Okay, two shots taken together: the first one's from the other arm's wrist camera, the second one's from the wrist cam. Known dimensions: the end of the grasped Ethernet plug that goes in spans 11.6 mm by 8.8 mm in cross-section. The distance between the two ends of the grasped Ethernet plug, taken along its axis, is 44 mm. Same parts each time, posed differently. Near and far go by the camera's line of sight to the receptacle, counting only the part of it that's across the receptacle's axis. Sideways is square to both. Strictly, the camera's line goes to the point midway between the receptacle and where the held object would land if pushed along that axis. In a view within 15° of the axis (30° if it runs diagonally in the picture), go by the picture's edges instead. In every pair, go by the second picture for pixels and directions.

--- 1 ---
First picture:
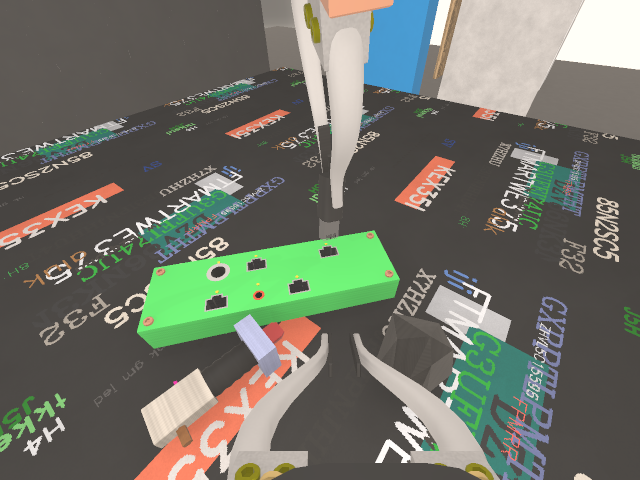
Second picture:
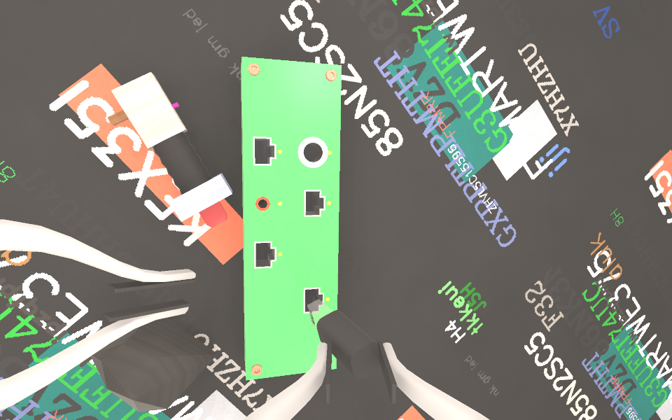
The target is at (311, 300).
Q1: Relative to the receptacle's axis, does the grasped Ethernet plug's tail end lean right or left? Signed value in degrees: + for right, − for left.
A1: 10

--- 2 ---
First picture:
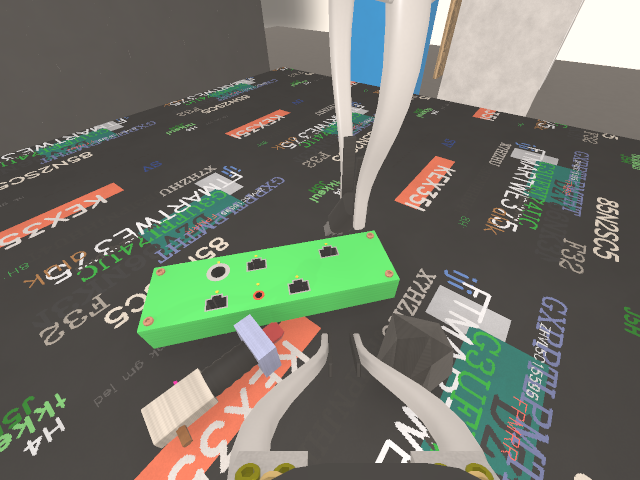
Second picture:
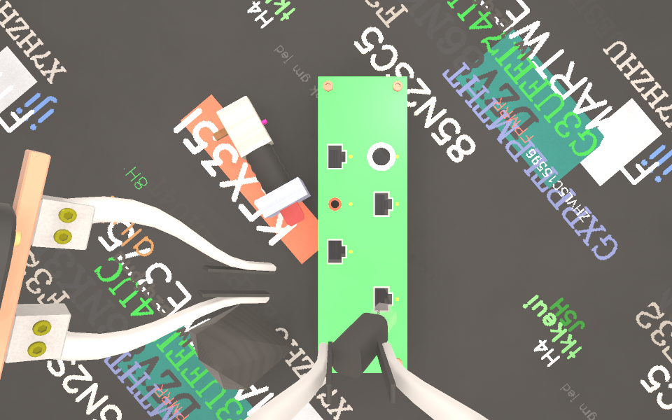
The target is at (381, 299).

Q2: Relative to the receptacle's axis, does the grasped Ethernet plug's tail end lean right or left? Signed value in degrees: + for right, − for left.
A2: -29

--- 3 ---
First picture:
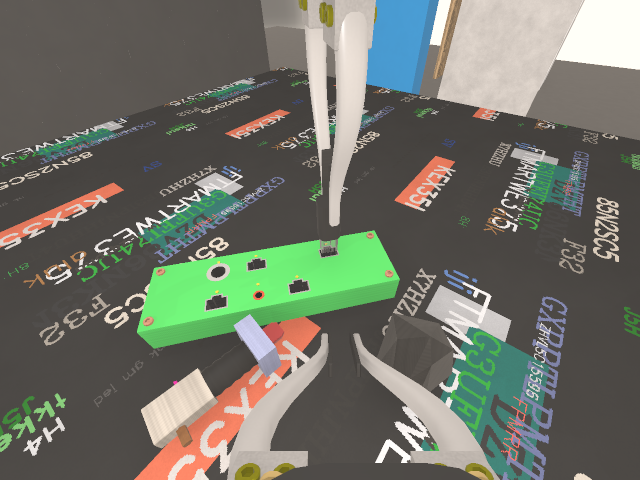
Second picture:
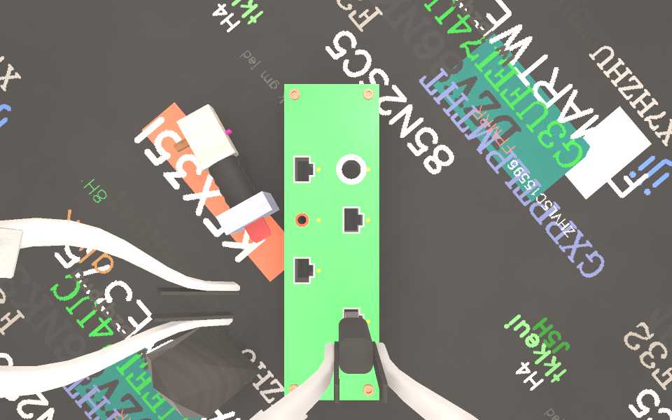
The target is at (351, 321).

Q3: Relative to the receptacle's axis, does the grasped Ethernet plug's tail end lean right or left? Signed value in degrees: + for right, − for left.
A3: 0

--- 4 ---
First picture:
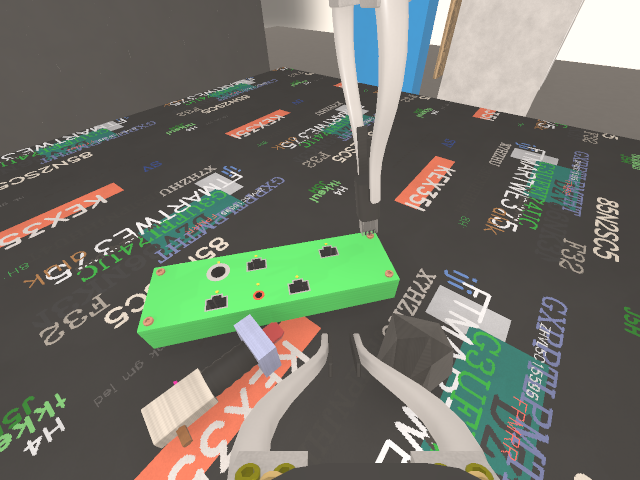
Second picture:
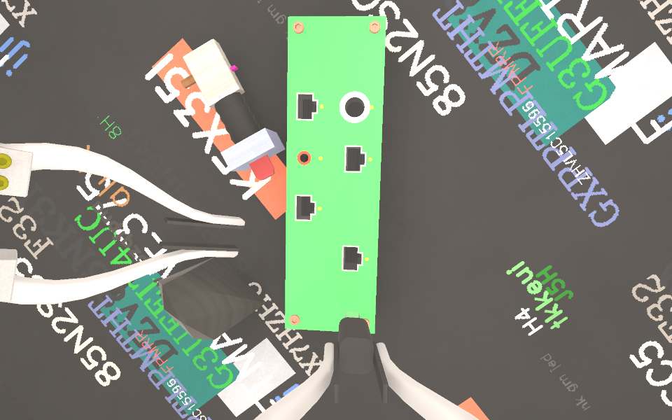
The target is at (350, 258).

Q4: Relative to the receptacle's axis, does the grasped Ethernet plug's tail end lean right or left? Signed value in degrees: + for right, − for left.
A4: 4

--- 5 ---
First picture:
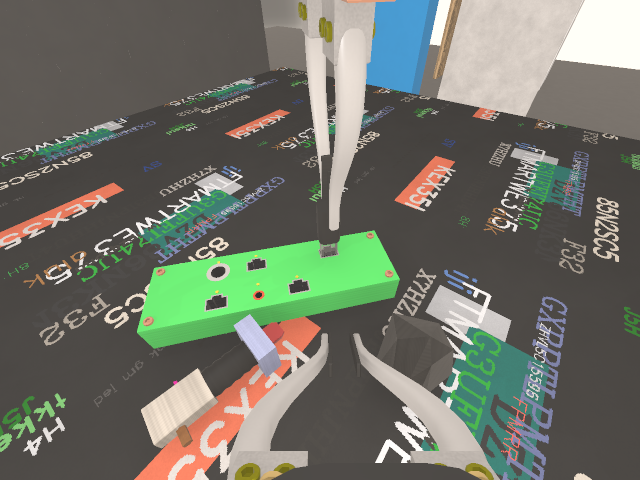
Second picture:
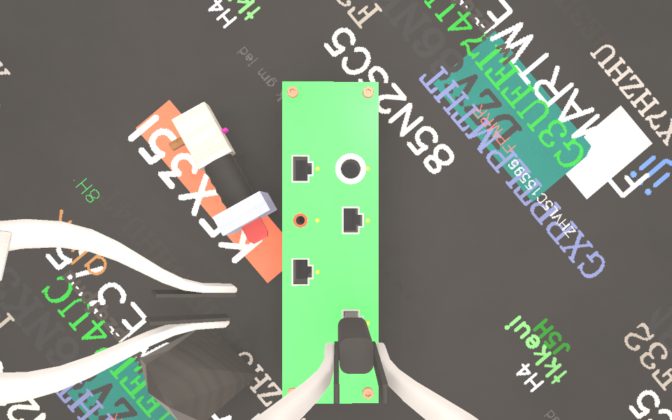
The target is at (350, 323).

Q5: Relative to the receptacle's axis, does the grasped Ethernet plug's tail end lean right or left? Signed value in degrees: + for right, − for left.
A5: 0
